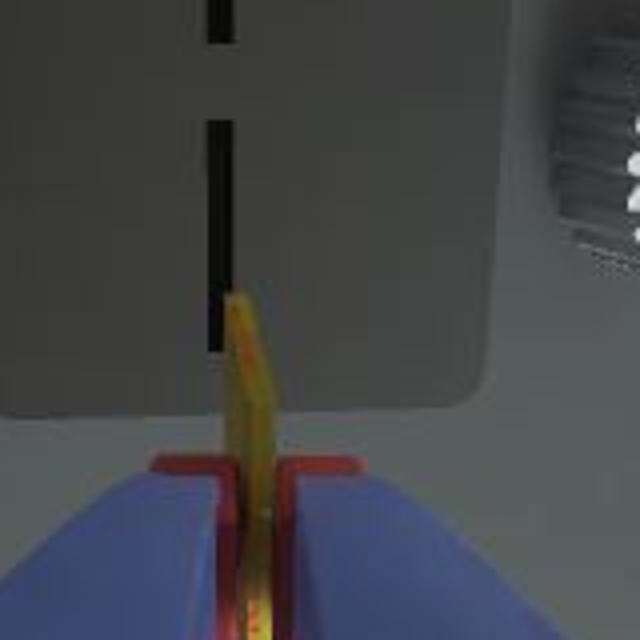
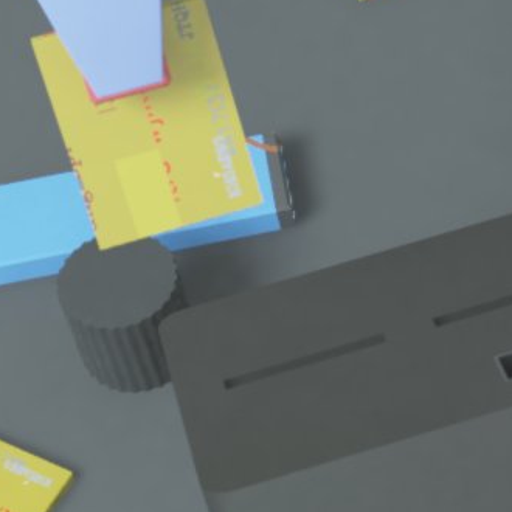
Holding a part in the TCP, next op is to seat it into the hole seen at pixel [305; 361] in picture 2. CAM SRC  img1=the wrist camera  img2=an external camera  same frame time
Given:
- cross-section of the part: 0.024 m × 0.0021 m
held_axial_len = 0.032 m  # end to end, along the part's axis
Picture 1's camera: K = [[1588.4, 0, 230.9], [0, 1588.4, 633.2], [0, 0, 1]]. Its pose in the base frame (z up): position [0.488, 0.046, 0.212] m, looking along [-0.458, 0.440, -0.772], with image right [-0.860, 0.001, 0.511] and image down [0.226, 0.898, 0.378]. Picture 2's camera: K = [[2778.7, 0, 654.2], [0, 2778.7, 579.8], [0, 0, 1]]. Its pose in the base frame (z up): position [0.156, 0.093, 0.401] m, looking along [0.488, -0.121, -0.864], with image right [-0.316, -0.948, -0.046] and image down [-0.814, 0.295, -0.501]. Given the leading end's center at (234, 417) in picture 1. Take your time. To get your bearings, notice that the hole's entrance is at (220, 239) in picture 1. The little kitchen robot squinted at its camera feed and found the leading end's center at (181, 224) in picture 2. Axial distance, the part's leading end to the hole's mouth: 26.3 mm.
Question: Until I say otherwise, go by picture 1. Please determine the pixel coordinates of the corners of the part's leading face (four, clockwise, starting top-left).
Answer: (224, 294), (246, 293), (244, 532), (223, 533)

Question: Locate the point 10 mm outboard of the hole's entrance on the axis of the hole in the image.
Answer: (228, 261)

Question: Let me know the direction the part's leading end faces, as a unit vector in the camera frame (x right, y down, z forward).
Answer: [-0.06, -0.44, 0.90]

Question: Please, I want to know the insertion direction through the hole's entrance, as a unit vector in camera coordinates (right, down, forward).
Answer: [-0.09, -0.44, 0.89]

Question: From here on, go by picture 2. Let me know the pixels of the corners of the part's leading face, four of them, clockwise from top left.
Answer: (99, 245), (262, 198), (264, 204), (100, 250)

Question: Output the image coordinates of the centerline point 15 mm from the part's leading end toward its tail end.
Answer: (152, 129)

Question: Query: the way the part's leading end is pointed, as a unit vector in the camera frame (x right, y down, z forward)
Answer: [0.18, 0.82, 0.55]

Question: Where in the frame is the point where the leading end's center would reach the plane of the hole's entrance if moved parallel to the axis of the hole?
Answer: (230, 380)

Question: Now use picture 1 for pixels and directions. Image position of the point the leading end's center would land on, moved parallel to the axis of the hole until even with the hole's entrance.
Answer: (213, 342)

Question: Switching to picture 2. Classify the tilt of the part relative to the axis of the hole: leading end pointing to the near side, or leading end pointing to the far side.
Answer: near side

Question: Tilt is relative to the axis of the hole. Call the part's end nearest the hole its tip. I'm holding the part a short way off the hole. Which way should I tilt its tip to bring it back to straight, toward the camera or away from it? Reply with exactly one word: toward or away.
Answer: away

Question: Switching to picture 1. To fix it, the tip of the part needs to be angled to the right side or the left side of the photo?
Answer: It needs to be angled to the left side.

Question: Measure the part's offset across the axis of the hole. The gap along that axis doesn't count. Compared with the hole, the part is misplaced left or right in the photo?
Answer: Left
